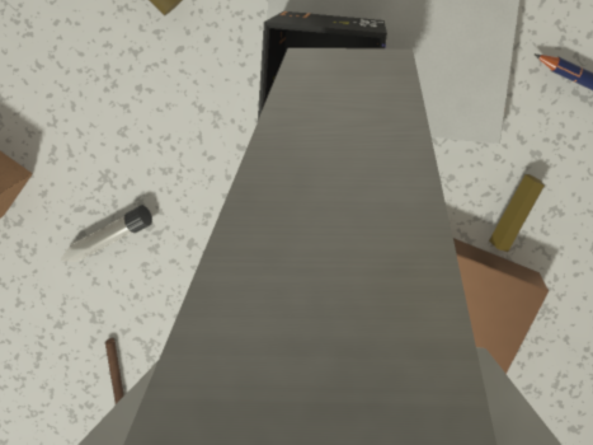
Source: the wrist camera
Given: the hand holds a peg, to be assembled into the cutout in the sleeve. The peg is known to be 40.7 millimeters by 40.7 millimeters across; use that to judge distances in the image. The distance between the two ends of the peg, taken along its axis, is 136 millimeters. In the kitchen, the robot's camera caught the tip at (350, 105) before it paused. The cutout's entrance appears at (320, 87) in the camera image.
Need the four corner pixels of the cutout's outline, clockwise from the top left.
(269, 28), (380, 38), (370, 146), (262, 135)
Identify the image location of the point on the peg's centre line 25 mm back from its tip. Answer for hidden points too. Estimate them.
(347, 140)
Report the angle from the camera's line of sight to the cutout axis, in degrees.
13
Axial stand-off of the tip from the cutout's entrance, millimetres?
Unclear when looking along the axis: roughly 12 to 35 mm. A look from the side would help.
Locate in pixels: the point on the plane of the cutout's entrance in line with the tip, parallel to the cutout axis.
(352, 92)
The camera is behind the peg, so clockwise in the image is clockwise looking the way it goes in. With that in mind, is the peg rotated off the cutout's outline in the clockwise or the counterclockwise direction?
It's rotated off in the counterclockwise direction.
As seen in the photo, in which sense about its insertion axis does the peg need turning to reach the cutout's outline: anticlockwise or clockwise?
clockwise
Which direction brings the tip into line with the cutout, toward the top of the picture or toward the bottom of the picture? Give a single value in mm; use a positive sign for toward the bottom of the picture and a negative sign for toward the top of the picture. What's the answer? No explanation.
-1.6
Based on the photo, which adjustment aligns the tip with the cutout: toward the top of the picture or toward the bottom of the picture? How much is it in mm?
1.6 mm up
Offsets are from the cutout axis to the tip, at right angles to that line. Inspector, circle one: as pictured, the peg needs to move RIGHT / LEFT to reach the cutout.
Left
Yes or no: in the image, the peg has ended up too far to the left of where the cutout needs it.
No
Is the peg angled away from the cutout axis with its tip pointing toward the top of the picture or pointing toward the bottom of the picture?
Up
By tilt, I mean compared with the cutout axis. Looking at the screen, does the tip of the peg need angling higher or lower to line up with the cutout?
Lower
